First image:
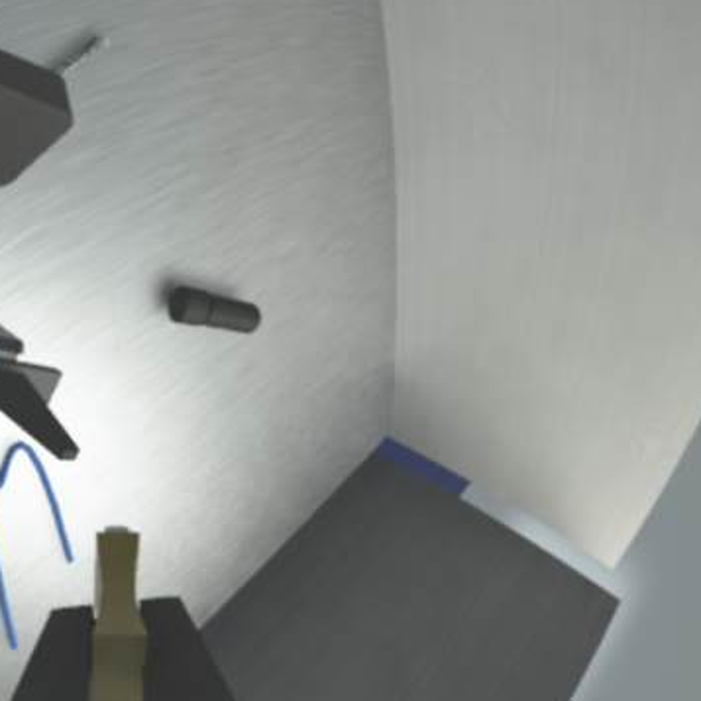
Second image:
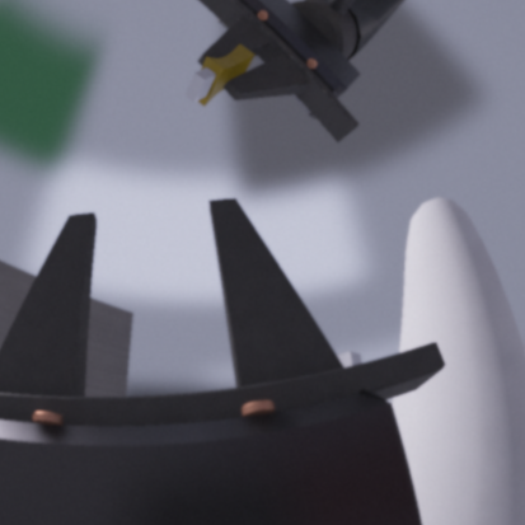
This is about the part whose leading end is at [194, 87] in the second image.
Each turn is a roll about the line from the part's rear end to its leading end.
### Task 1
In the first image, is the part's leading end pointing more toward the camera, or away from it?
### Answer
away
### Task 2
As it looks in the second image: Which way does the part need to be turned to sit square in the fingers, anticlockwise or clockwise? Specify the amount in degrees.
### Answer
clockwise, 10°
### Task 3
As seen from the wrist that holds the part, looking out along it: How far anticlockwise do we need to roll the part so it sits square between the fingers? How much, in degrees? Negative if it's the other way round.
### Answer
10
